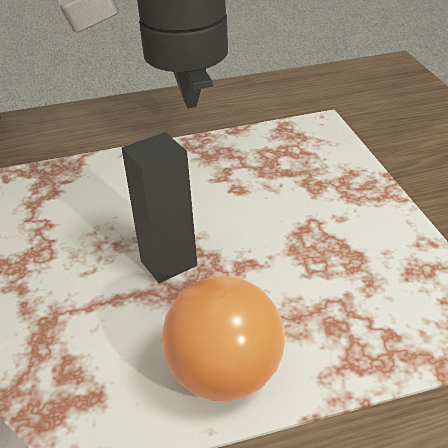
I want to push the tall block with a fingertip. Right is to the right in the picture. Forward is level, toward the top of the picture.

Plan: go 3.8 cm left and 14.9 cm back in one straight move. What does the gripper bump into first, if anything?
The tall block
